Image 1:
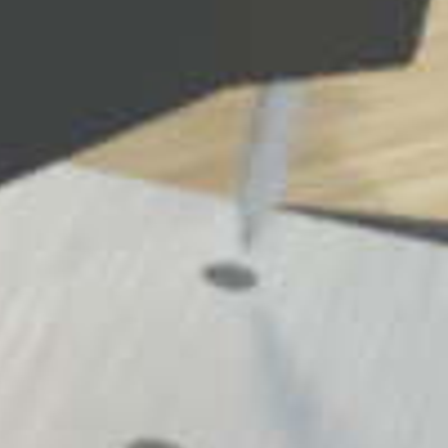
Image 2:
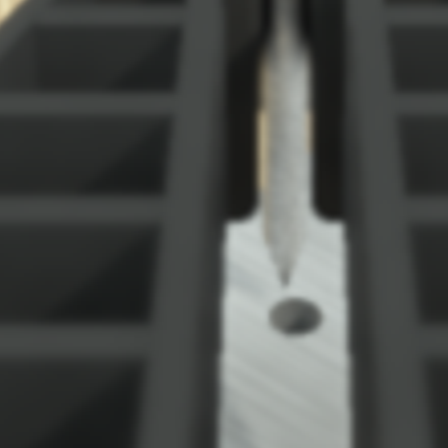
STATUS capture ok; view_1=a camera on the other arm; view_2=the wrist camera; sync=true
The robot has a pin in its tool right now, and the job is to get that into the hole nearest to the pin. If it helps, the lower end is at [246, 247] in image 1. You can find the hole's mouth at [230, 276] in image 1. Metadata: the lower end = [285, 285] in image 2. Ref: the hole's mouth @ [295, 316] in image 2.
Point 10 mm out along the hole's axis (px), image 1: [255, 165]
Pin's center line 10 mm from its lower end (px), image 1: [271, 134]
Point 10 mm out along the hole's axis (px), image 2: [295, 218]
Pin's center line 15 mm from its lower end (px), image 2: [285, 135]
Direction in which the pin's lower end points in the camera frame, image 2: [0.00, 0.88, 0.47]
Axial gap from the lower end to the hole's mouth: 2 mm
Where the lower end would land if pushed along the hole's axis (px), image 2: [285, 304]
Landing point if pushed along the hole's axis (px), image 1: [241, 269]
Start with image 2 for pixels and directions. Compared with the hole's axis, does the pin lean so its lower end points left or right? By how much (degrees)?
0°
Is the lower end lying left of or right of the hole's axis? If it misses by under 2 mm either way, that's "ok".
ok
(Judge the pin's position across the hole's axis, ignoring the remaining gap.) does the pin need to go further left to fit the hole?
no
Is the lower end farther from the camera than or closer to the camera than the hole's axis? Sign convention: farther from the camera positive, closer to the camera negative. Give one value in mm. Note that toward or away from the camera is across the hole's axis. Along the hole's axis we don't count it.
1
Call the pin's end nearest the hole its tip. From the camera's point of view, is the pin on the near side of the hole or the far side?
The far side.
